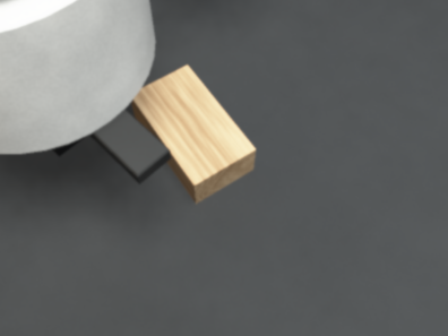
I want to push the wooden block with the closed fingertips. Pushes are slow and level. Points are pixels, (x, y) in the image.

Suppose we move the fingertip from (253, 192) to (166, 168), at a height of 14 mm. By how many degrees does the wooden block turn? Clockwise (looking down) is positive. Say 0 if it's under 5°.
25
